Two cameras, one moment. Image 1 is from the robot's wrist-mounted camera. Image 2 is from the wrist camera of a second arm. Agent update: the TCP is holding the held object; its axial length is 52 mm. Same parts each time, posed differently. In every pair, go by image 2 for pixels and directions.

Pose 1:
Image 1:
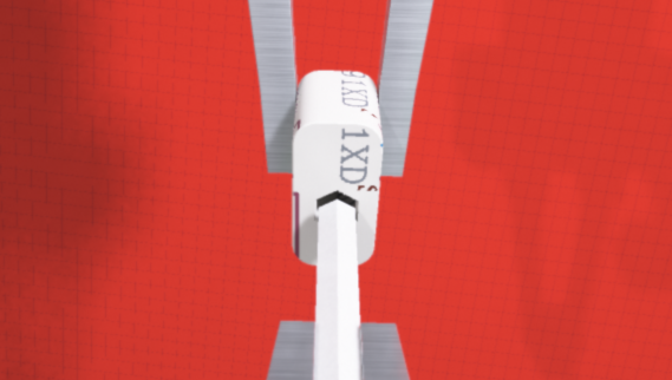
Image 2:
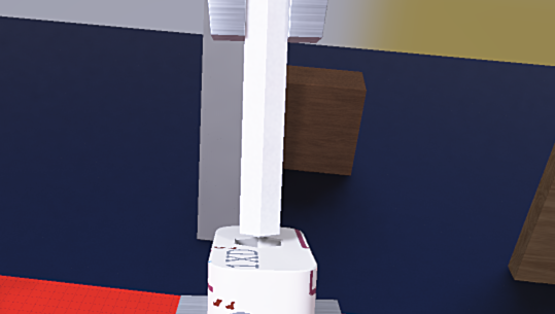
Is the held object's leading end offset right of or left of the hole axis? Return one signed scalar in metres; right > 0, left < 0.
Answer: 0.000

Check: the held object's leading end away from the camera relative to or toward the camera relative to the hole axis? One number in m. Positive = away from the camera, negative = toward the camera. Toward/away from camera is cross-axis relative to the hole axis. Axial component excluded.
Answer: 0.000

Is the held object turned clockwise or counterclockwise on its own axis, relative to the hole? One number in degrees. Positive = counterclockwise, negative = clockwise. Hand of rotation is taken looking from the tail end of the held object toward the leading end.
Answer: 0
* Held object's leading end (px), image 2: (259, 233)

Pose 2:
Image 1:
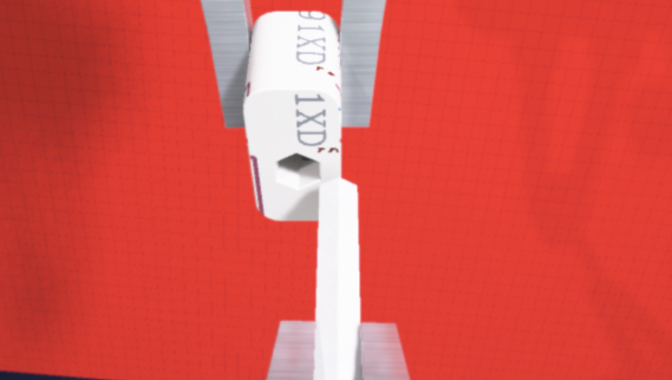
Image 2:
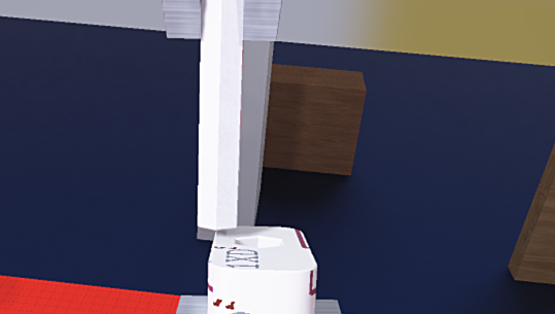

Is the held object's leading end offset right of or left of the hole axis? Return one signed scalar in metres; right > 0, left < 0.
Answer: -0.008

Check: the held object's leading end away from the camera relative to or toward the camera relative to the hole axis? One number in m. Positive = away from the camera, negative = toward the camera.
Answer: 0.004

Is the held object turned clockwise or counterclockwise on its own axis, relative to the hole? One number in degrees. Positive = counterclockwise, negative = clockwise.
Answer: -2
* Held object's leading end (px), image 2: (217, 225)

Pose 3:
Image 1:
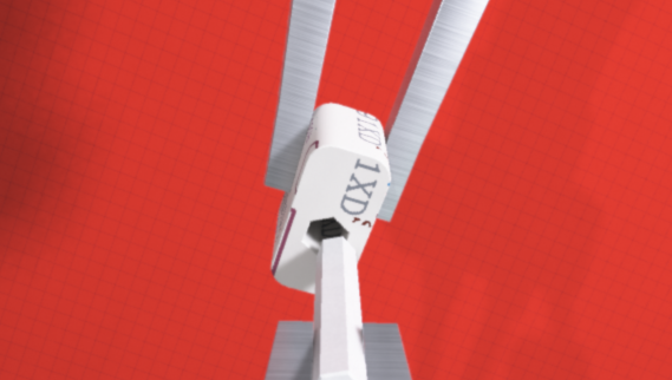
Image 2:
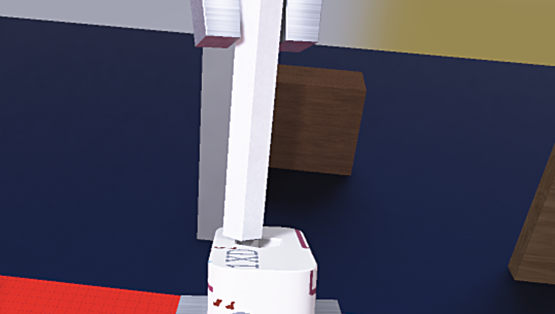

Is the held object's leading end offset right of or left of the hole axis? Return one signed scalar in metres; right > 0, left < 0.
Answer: -0.003

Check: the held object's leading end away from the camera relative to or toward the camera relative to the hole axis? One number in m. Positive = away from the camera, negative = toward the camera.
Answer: 0.003

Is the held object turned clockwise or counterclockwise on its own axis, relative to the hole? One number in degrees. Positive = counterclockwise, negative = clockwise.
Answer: -2
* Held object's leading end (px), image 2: (242, 234)

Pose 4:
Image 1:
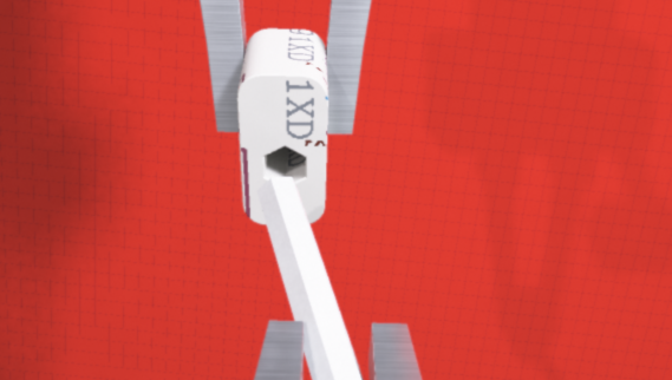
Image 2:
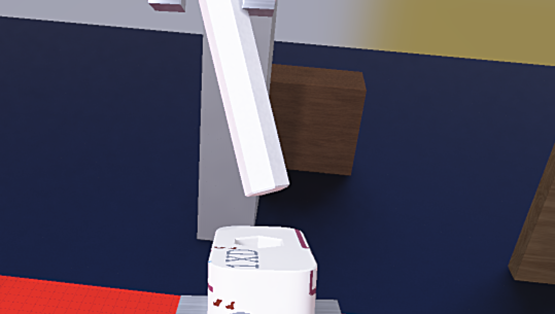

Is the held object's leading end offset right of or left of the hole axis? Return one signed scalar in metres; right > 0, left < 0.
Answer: 0.001

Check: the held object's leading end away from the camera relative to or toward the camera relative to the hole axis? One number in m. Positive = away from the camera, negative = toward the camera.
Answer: -0.001

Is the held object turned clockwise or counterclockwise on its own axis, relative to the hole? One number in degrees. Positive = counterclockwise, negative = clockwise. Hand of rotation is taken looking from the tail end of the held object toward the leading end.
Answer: 19
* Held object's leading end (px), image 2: (267, 191)

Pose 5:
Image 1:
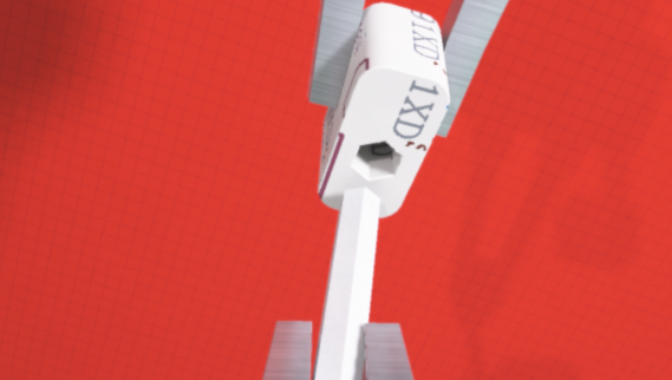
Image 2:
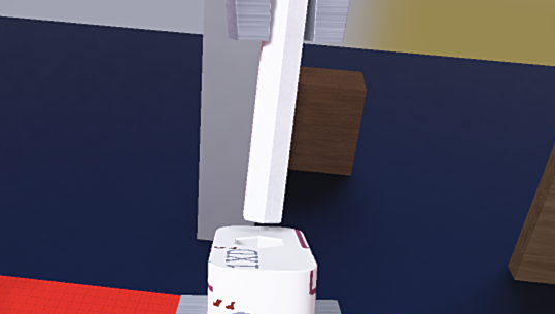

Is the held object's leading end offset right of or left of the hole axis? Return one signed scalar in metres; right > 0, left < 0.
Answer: 0.000

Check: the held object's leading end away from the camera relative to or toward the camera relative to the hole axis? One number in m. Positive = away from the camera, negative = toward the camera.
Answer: 0.009

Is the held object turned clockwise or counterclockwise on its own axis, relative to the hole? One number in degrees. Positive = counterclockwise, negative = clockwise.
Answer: 3
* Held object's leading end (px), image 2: (261, 219)
